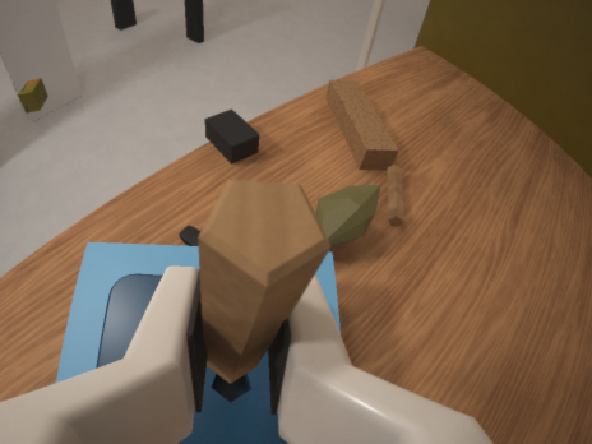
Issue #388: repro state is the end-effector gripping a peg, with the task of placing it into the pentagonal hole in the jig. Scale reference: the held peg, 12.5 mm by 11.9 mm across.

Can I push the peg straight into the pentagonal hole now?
Not yet. Swing the peg's upper end 3° left, pivoting on its tip. Then push it straight in.

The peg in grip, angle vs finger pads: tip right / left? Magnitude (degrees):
left, 4°

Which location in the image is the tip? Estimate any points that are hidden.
[231, 358]

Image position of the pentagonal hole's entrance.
[231, 381]

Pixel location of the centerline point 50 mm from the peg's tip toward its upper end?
[256, 261]

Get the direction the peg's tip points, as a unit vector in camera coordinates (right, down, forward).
[-0.07, 0.50, 0.86]

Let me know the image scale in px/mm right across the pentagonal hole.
2.8

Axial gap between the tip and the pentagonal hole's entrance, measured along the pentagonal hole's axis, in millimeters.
Unclear when looking along the axis: probably 33 to 47 mm. A side view would settle it.

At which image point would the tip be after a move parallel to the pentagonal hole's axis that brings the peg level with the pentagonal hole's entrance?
[229, 383]

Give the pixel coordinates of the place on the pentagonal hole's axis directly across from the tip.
[233, 356]
